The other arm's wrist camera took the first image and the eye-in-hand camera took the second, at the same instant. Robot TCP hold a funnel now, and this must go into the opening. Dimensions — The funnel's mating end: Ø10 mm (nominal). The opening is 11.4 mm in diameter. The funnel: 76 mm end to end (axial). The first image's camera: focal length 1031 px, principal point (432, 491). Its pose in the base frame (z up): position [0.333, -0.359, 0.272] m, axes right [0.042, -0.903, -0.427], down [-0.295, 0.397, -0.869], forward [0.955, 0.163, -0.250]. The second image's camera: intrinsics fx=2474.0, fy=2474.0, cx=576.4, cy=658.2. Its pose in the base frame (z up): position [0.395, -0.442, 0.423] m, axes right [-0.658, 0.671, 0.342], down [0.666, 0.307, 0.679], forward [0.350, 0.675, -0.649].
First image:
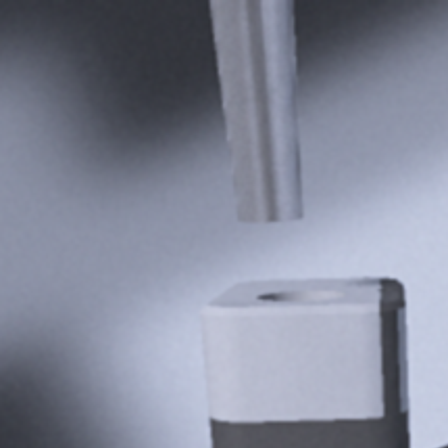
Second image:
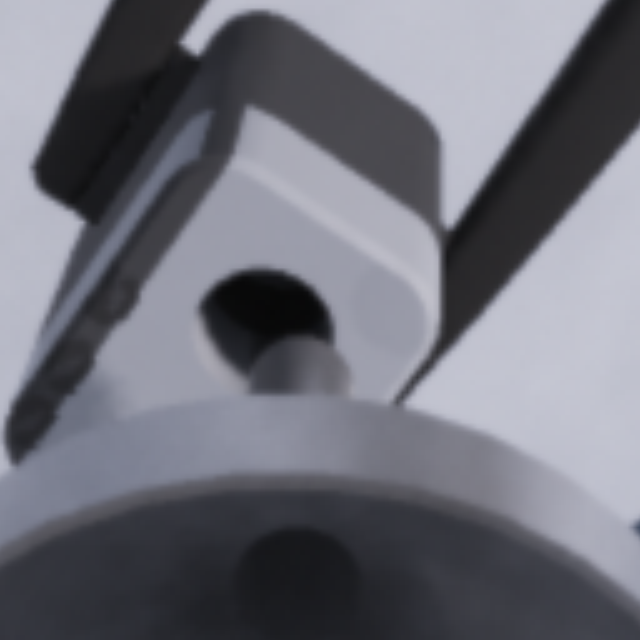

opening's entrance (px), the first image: (301, 295)
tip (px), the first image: (270, 218)
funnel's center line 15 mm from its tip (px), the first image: (259, 86)
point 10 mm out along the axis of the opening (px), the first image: (297, 213)
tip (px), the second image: (301, 385)
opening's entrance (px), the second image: (264, 334)
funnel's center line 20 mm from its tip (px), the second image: (299, 488)
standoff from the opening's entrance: 9.6 mm
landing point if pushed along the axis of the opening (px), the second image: (308, 338)
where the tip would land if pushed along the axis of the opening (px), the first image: (276, 298)
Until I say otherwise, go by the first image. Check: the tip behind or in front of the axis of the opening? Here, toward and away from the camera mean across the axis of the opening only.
in front
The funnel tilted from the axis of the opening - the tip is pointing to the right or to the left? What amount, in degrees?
right, 1 deg
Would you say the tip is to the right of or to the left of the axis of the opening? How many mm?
left, 3.2 mm
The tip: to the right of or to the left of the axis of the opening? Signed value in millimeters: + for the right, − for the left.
-3.2
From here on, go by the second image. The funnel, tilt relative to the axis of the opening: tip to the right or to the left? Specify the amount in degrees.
left, 2 deg
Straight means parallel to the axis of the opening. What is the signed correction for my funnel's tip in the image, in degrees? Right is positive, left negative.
2°
